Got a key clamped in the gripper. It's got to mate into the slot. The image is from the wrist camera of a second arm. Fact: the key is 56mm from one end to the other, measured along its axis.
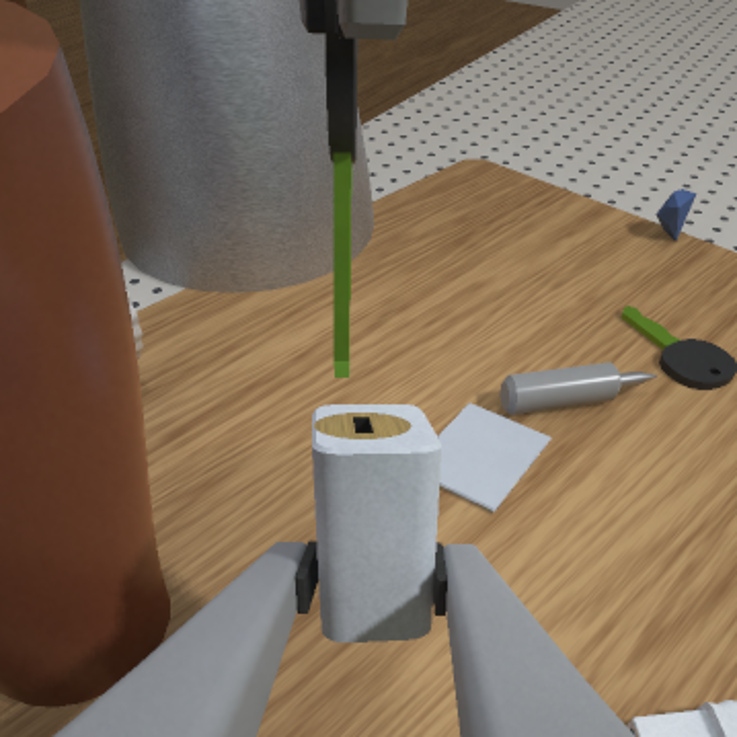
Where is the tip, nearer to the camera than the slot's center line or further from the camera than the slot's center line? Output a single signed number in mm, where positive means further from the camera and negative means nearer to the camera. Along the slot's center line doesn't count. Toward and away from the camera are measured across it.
12.6
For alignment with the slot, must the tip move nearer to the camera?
yes
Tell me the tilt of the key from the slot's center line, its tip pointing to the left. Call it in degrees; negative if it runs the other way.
1.7
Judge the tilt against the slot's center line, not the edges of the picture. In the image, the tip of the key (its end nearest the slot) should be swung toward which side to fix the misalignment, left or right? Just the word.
right
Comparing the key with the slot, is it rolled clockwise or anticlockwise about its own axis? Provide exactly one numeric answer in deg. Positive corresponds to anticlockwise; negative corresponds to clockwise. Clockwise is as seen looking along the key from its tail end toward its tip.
-4.0
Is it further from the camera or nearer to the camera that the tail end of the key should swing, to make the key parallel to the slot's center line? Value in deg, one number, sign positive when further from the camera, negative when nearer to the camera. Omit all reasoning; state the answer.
-2.2
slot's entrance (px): (362, 425)
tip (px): (342, 376)
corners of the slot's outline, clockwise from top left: (352, 417), (369, 417), (373, 433), (355, 433)
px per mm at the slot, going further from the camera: 1.8
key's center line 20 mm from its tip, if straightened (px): (338, 236)
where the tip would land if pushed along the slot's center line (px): (342, 404)
